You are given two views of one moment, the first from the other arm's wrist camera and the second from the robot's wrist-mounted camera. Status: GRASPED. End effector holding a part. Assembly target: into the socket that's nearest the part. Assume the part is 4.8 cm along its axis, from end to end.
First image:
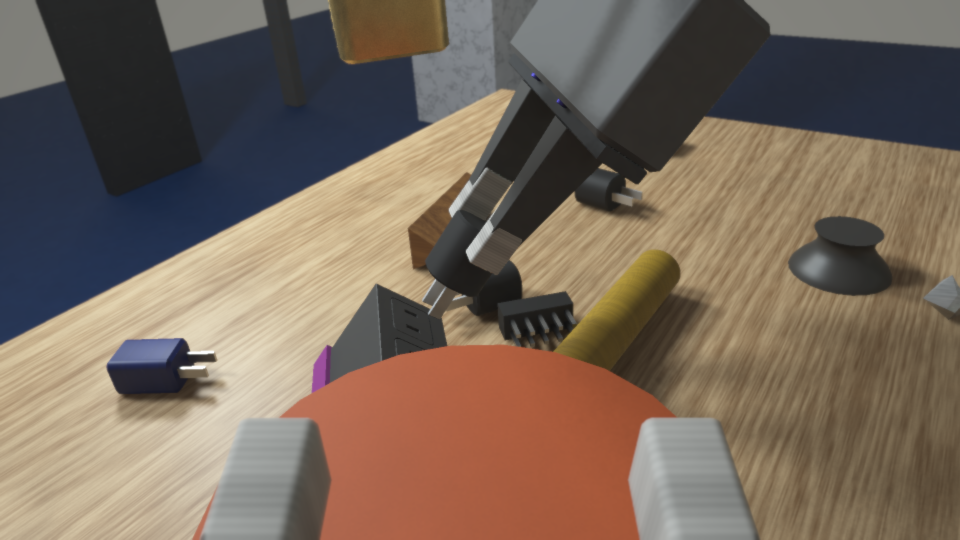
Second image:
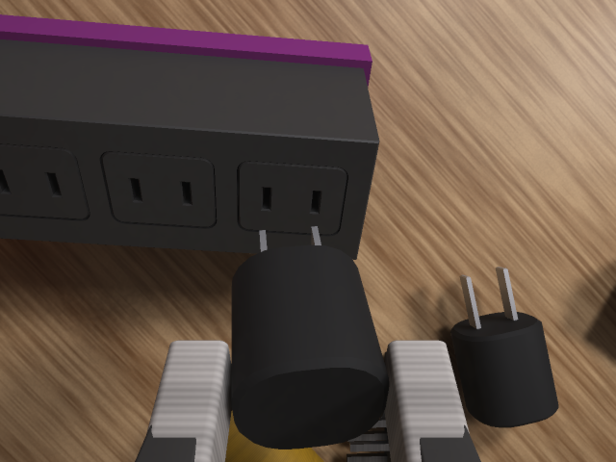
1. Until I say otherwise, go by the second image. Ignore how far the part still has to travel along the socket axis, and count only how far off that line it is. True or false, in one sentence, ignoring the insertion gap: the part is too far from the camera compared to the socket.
True, it is too far from the camera.

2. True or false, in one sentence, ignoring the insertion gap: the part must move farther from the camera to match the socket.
False, it must not move farther from the camera.

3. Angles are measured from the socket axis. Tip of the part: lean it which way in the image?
Right

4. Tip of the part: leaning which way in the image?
Left

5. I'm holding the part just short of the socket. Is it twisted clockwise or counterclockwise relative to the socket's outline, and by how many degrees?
Counterclockwise, 5 degrees.

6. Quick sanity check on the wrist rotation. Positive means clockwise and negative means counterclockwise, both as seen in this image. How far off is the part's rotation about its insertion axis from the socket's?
-5°

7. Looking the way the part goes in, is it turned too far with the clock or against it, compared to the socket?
Against it
